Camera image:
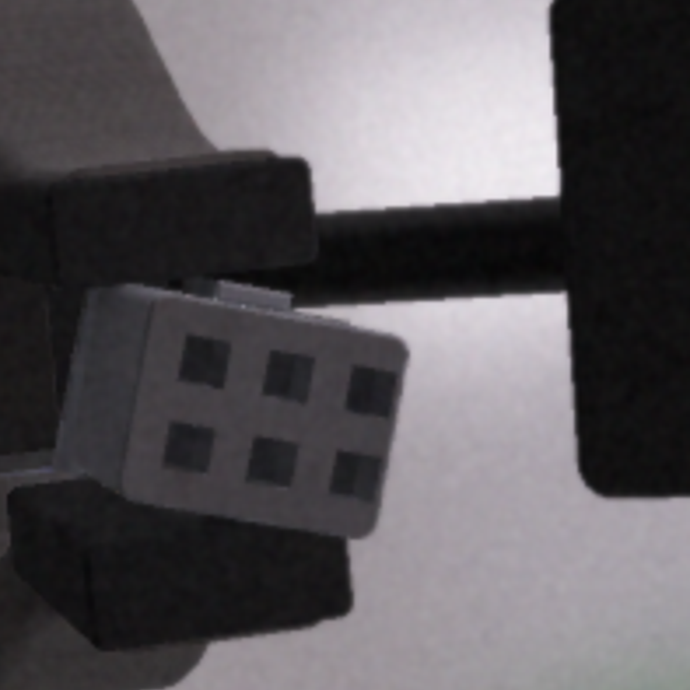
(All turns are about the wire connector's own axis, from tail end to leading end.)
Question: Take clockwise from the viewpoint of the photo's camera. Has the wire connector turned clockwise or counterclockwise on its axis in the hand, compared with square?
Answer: clockwise

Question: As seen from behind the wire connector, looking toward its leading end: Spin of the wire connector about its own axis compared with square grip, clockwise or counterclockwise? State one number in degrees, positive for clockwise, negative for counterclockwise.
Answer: -17

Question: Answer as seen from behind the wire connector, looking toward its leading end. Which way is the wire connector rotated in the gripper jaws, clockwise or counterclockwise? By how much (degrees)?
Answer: 17 degrees counterclockwise

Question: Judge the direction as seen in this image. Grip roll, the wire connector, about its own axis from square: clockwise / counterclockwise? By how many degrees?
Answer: 17 degrees clockwise
